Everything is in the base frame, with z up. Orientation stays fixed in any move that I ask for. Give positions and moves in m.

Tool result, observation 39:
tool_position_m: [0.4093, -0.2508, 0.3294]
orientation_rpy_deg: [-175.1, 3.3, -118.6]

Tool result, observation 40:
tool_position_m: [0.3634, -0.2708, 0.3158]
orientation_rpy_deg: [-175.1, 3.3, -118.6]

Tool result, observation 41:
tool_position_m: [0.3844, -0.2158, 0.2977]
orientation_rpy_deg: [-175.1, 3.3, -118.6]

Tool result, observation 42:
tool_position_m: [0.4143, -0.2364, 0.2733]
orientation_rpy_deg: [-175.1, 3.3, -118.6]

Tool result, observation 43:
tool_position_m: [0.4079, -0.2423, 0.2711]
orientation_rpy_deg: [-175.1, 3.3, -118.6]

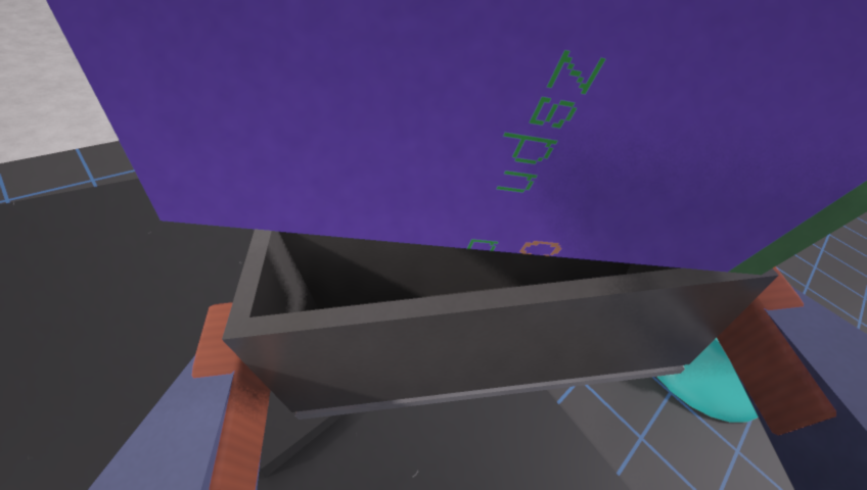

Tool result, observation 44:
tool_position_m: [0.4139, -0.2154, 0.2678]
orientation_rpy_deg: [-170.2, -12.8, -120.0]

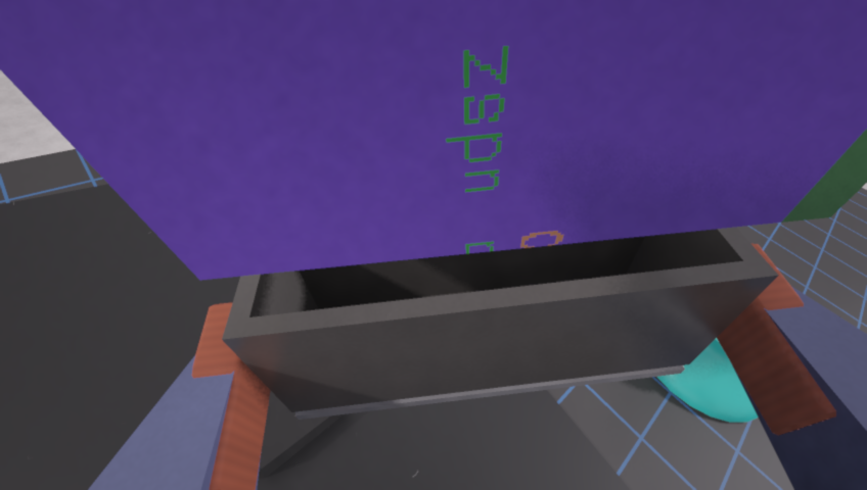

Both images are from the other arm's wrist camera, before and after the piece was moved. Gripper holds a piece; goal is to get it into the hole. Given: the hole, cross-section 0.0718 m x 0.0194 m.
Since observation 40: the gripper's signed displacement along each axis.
[0.0505, 0.0554, -0.0480]
